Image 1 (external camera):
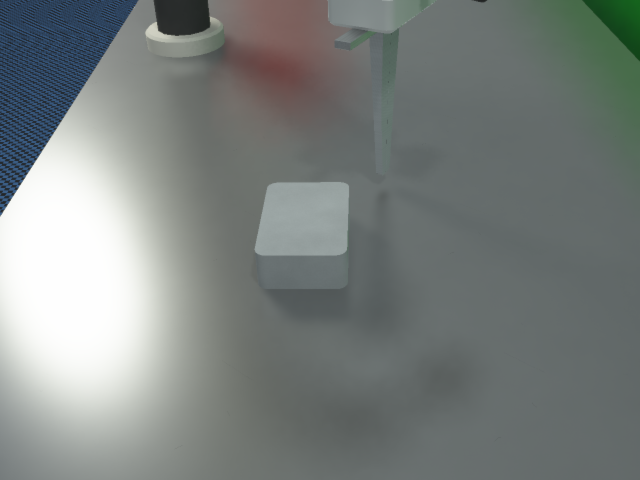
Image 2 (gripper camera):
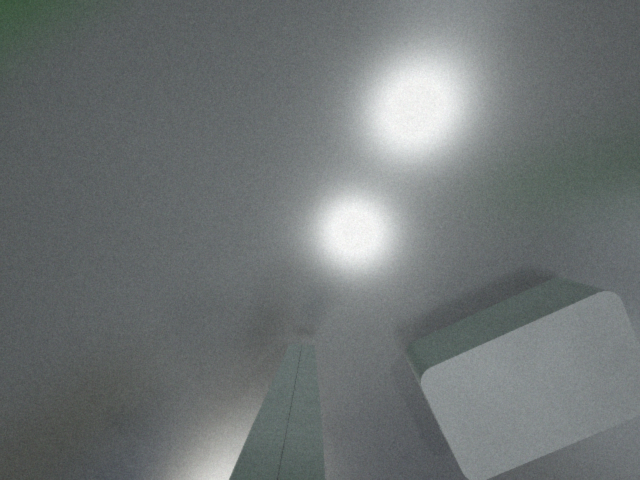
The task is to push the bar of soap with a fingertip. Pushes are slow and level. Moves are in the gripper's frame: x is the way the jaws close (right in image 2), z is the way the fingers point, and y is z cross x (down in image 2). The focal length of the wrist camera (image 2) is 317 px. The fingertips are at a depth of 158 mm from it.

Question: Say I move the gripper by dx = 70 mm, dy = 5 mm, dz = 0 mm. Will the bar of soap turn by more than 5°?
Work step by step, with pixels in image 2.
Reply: The push goes from (302, 348) to (442, 362).
In image 2, it goes mostly right.
The center of mass is at (520, 373). Projected to the push's height, it's at (516, 370).
The push's line passes through the center of mass.
Pushing right, through the center of mass, slides it with almost no turn.
Answer: No

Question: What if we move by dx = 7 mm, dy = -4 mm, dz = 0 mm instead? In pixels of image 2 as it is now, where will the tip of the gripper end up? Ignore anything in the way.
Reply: (317, 341)

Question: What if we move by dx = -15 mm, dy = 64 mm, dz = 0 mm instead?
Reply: (270, 466)

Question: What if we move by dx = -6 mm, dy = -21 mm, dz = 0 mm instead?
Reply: (291, 306)
